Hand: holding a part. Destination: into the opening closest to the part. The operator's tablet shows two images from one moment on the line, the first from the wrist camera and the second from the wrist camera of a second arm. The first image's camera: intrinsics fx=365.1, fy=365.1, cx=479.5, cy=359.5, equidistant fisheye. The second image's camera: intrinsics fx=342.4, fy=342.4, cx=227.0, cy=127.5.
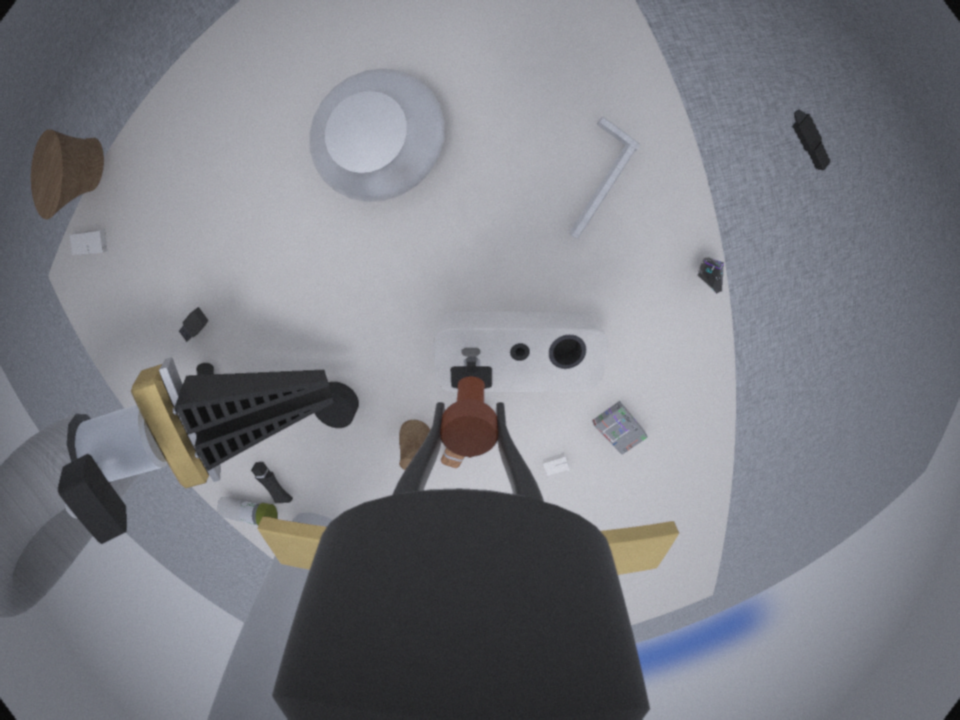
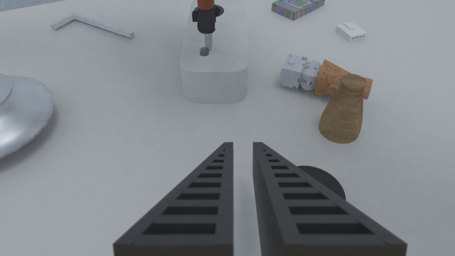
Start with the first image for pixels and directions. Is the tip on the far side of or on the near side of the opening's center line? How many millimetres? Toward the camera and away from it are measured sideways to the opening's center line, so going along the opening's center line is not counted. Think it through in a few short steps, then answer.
The first image: tip at (472, 358), opening at (470, 352)
The second image: tip at (209, 48), opening at (204, 51)
Let g be the gap along the axis, d the offset away from the first image's camera, and s the offset to the right in the first image
s ≈ 0.9 mm
In the first image it looks 3.4 mm out along the axis: 0.47 g + 0.88 d = 3.4
In the second image it looks 1.5 mm out along the axis: 0.85 g - 0.08 d + 0.53 s = 1.5
Solving: g = 1.5 mm, d = 3.1 mm
So: far side, 3.1 mm

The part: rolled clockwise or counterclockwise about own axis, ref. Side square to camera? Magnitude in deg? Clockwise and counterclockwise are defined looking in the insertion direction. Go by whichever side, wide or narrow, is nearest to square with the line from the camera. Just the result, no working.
counterclockwise, 3 deg

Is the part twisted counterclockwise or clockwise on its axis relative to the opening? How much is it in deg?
0 deg

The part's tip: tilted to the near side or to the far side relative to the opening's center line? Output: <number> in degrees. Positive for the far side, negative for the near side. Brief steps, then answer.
If it were straight, the part would be seen about 29° from end-on
It's seen about 28° from end-on
Its back end leans 29 - 28 = 1° to the near side, so its tip points to the far side
So: 1
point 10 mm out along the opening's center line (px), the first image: (470, 360)
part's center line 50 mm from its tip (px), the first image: (470, 409)
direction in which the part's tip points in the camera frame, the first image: [0.00, -0.47, 0.88]
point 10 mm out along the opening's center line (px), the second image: (203, 37)
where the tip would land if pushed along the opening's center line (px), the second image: (209, 50)
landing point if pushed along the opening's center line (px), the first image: (472, 357)
